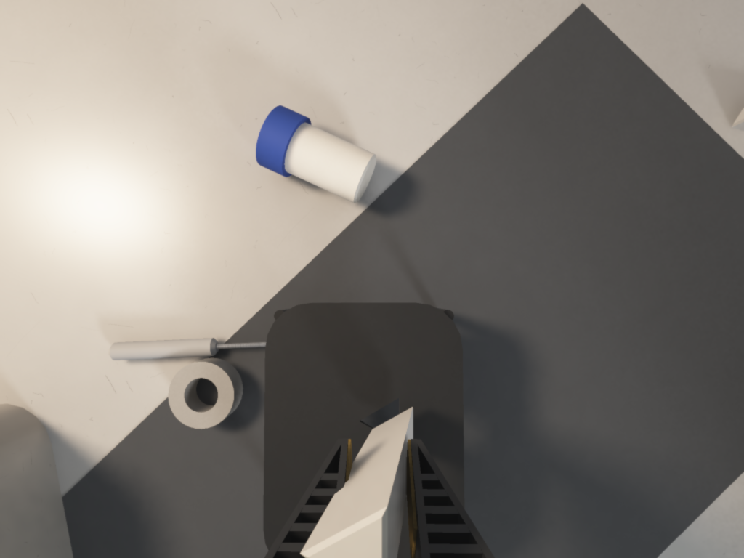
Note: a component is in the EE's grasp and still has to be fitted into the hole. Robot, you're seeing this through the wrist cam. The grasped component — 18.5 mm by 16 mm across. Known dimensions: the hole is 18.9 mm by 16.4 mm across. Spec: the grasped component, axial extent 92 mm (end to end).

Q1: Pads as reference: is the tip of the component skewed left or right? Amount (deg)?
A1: right, 7°

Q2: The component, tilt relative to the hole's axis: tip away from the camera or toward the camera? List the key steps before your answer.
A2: Tip at (399, 429)
50 mm back along its center line: (384, 475)
If it were straight, that would be at (408, 487)
The difference has a component of 13.4 px toward the camera
At about 3.73 px/mm, that's 13.4 / 3.73 = 3.6 mm
Its tail end leans asin(3.6 / 50) = 4° that way, so its tip points away from the camera
Final answer: away

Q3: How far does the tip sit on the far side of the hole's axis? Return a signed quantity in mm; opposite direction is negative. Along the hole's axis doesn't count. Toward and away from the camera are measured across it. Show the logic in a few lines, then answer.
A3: Tip at (399, 429), hole at (385, 421)
Gap along the axis ≈ 6.1 mm
Pushed straight in, it lands at (398, 425)
Its miss has a component of 5.2 px away from the camera
Scale that way ≈ 2.49 px/mm
Offset = 5.2 / 2.49 = 2.1 mm
Final answer: 2.1

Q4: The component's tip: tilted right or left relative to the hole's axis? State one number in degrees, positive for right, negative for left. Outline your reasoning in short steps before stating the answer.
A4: Tip at (399, 429)
50 mm back along its center line: (384, 475)
If it were straight, that would be at (408, 487)
The difference has a component of 22.5 px left
At about 3.65 px/mm, that's 22.5 / 3.65 = 6.2 mm
Its tail end leans asin(6.2 / 50) = 7° that way, so its tip points right
Final answer: 7

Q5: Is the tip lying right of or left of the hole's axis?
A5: right

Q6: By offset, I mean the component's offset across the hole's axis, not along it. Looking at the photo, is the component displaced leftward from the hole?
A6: No

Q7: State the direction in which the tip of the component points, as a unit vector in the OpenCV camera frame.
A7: [0.15, 0.11, 0.98]

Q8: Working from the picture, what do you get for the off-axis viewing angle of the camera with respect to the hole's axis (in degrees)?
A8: 16°

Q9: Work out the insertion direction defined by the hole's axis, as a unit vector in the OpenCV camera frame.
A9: [0.02, 0.05, 1.00]

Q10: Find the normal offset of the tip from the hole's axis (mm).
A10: 5.5 mm
